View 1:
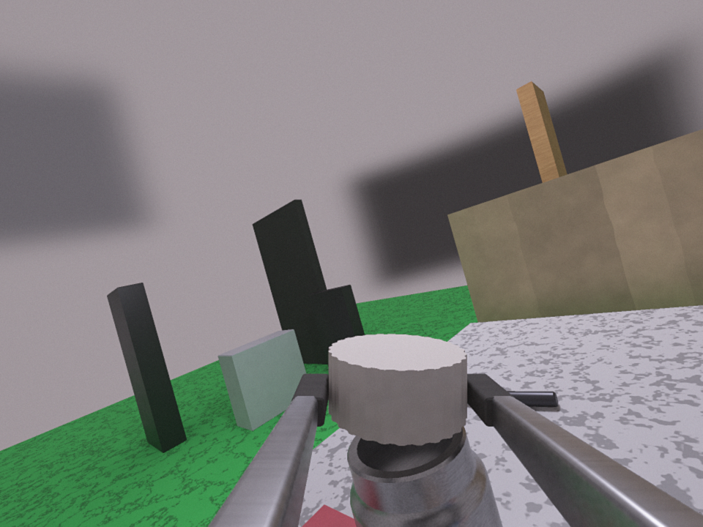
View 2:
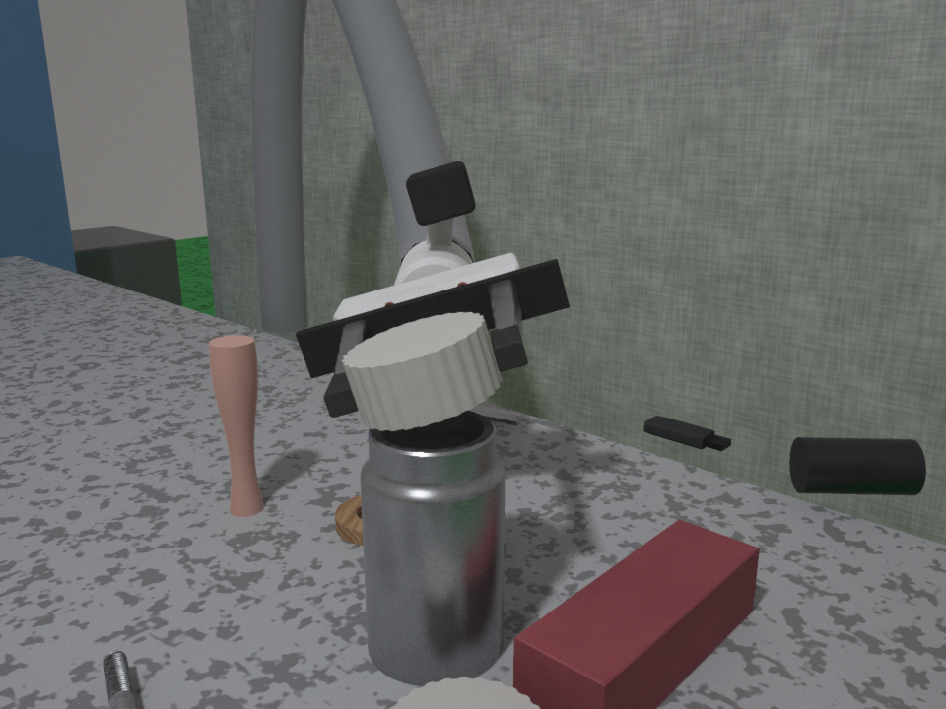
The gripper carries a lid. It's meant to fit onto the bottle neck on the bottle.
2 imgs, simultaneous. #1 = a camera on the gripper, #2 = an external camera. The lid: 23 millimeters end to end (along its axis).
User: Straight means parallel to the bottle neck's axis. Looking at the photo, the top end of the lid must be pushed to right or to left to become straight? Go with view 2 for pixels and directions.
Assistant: right
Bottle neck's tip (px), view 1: (404, 437)
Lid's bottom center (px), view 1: (395, 408)
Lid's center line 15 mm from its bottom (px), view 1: (395, 369)
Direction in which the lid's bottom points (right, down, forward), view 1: [0.00, 1.00, 0.00]
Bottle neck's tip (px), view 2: (432, 428)
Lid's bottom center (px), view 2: (431, 398)
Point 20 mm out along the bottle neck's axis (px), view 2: (431, 375)
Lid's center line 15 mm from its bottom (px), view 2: (419, 359)
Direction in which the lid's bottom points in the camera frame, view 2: [0.27, 0.92, 0.28]
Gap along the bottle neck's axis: 11.5 mm
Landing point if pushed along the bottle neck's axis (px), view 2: (432, 428)
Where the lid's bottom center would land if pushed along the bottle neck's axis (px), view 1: (403, 437)
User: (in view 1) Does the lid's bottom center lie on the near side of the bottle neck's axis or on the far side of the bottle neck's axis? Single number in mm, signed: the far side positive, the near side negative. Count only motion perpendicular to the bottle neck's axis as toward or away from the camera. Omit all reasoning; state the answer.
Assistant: 0.2
